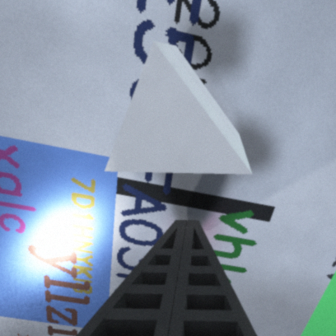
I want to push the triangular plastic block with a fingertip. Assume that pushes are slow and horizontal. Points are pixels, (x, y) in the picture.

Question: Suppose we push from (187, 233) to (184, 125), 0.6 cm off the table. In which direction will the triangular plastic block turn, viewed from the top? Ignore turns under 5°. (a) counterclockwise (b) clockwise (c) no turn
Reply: c
